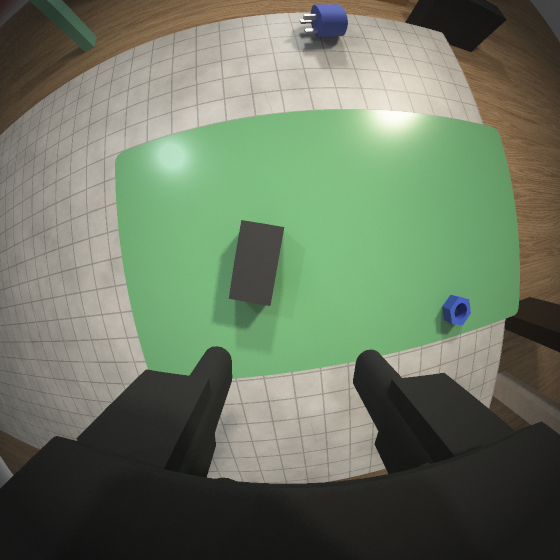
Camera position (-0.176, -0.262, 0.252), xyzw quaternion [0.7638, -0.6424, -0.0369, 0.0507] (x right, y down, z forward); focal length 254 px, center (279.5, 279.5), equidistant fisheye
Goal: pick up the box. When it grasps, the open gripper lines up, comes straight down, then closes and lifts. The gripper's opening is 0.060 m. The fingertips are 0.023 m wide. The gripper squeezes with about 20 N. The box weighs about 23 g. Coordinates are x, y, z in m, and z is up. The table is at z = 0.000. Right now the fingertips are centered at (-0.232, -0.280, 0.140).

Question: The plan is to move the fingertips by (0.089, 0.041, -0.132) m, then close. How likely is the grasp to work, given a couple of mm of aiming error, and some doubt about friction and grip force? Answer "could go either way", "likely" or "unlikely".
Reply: unlikely

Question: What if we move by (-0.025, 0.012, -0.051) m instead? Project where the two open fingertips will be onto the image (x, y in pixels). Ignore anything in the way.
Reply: (223, 362) and (308, 366)

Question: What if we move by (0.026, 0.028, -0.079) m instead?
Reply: (218, 283) and (296, 286)

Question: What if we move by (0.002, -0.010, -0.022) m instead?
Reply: (256, 351) and (359, 352)

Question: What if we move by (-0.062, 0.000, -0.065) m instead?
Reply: (237, 396) and (311, 398)
